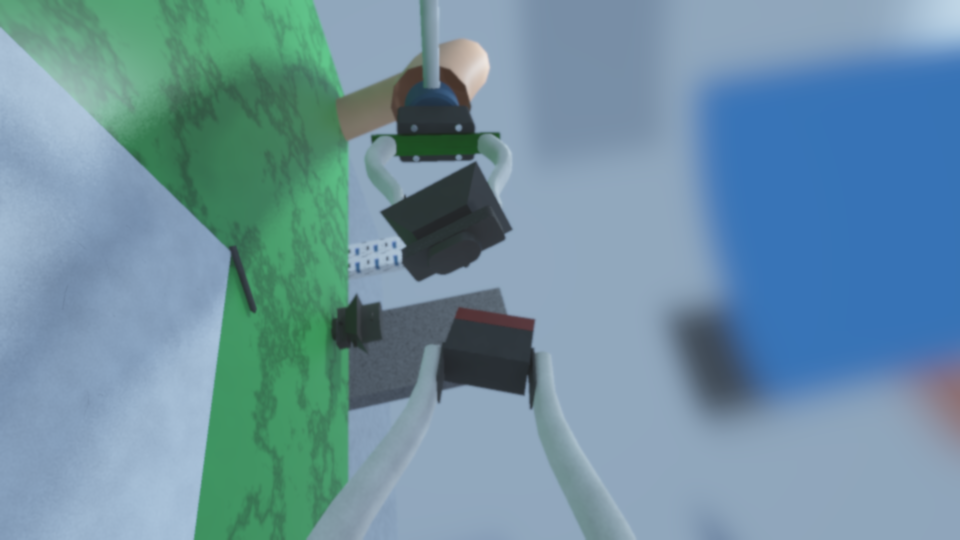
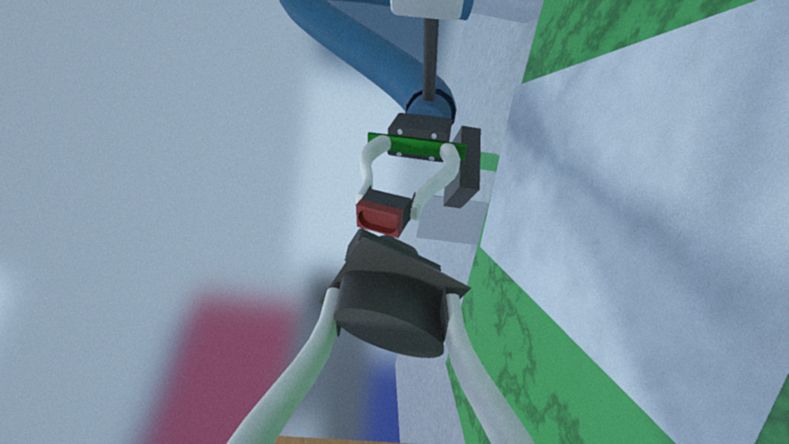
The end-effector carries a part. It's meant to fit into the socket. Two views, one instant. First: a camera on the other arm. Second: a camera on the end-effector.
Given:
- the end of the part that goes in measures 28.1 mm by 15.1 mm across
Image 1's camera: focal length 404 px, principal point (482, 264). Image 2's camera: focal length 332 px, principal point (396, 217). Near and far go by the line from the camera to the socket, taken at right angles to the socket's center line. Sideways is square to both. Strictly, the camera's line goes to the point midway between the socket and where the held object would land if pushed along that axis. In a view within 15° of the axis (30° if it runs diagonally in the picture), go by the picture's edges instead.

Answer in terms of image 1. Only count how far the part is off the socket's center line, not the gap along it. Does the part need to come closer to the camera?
No.
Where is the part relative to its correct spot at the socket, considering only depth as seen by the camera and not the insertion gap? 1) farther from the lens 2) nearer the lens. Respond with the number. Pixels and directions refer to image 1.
2
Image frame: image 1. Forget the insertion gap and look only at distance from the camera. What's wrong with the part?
Too close to the camera.
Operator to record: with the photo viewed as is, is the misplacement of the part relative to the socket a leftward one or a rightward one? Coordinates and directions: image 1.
Leftward
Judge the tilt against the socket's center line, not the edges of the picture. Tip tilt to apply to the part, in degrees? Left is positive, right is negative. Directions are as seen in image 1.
+20°
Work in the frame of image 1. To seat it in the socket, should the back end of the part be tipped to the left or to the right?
right
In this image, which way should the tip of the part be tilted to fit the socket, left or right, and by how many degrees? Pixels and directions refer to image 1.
Left, 20 degrees
